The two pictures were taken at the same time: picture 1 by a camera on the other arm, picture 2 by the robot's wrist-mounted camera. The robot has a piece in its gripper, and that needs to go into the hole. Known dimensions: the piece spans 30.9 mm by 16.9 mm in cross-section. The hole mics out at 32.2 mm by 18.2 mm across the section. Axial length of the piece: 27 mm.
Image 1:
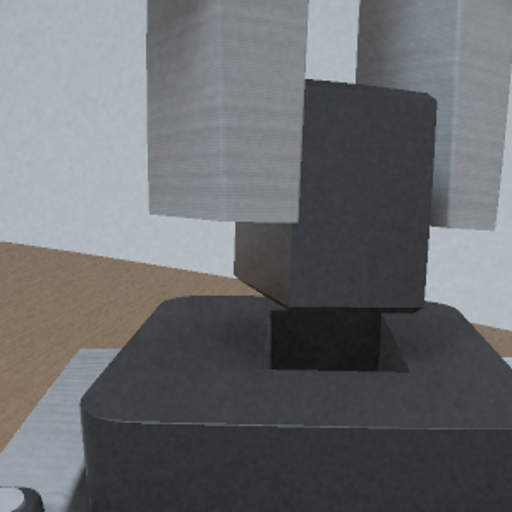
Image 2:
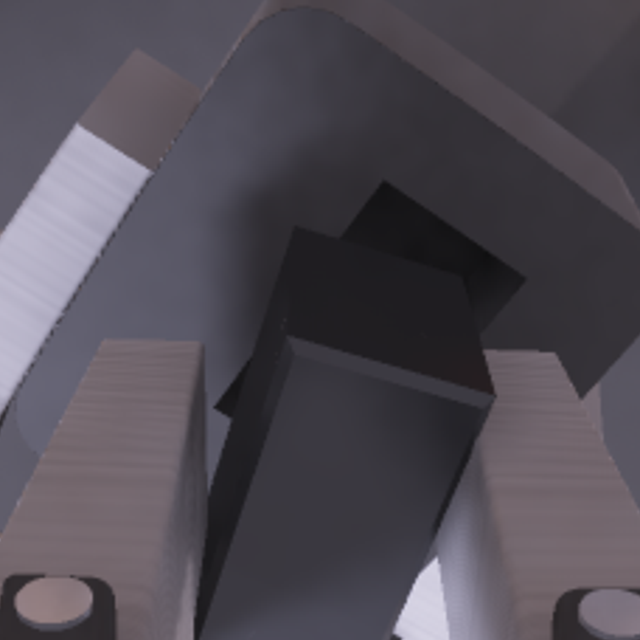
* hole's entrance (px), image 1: [330, 336]
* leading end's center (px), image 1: [317, 295]
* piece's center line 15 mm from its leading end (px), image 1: [322, 184]
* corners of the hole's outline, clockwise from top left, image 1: [271, 309], [381, 312], [410, 372], [260, 369]
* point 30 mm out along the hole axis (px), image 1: [337, 123]
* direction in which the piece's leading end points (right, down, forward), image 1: [-0.05, 0.96, 0.26]
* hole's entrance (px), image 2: [365, 345]
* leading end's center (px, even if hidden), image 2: [329, 384]
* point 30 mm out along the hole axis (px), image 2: [356, 511]
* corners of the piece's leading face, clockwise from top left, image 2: [300, 233], [449, 278], [355, 518], [219, 482]
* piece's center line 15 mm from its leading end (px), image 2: [330, 460]
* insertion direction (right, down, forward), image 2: [0.04, -0.49, 0.87]
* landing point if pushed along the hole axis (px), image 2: [332, 354]
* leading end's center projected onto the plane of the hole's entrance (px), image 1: [315, 341]
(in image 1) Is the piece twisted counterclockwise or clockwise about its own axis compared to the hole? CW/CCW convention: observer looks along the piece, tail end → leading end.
counterclockwise
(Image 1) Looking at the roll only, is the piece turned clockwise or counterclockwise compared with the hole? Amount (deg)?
16.6° counterclockwise
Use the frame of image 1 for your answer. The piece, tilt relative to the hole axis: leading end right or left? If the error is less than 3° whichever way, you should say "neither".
neither
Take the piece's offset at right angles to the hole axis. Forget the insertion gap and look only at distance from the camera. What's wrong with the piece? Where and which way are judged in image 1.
Too close to the camera.
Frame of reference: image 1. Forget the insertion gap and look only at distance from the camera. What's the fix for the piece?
Move it away from the camera.
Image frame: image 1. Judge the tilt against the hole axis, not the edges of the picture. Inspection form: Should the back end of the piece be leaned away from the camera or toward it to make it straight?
The back end should be leaned 3.8° toward the camera.
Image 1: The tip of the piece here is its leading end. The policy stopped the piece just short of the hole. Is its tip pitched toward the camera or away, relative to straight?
Its tip is pitched toward the camera.
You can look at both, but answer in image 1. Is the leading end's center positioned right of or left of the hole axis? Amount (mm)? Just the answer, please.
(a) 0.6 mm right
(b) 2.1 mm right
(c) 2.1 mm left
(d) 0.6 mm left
c
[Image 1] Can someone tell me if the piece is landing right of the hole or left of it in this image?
It's landing left of it.
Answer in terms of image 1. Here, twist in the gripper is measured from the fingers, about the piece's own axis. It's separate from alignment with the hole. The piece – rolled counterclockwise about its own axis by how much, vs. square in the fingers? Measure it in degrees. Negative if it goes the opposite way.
-15.8
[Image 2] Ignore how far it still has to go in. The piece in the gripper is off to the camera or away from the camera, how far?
Away from the camera, 1.4 mm.
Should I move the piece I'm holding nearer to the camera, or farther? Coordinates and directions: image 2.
I should move it nearer.
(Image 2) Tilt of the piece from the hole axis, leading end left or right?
left
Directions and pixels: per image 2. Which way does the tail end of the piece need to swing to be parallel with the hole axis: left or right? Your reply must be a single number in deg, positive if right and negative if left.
-3.1
